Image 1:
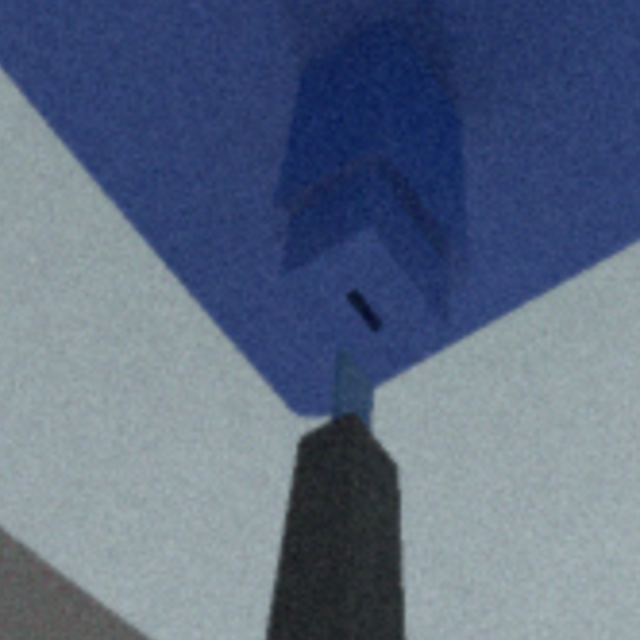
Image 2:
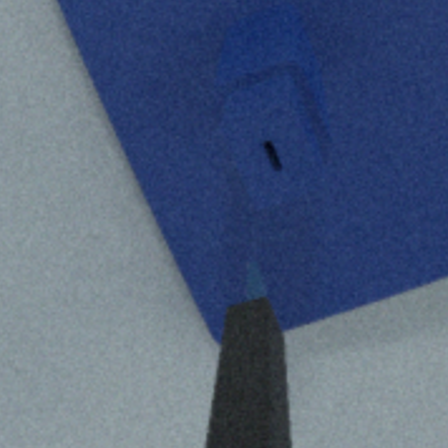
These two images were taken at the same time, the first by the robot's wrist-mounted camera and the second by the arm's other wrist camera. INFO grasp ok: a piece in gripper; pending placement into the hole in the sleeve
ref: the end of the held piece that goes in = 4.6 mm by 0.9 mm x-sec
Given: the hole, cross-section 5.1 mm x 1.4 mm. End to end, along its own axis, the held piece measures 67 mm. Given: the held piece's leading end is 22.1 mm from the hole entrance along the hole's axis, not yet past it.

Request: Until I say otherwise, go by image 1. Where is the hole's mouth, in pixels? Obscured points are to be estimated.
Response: [365, 310]
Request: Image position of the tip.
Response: [355, 369]
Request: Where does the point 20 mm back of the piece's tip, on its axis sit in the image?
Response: [344, 525]
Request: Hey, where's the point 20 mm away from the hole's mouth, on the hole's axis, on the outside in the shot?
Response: [357, 430]
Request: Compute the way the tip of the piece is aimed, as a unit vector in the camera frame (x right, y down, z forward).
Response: [-0.08, -0.56, 0.82]
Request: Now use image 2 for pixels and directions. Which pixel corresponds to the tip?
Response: [257, 275]
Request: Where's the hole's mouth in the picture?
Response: [272, 156]
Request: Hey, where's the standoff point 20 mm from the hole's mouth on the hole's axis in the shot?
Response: [272, 216]
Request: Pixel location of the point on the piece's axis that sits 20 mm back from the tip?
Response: [254, 364]
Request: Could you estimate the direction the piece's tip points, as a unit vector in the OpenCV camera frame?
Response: [-0.01, -0.25, 0.97]
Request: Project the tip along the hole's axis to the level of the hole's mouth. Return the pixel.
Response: [260, 202]
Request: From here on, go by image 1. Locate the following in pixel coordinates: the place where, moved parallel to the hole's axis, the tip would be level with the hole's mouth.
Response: [365, 241]
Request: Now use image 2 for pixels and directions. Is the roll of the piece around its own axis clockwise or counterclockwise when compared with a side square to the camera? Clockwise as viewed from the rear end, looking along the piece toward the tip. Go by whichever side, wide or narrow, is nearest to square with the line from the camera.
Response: counterclockwise
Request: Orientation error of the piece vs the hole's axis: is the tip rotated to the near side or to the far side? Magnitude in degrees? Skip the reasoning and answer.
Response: 0 deg
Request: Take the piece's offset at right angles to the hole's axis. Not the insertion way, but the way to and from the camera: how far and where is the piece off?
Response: 7.5 mm too far from the camera
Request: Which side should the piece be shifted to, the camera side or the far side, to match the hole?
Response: The camera side, 7.5 mm.
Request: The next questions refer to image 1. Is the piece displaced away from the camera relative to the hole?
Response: No
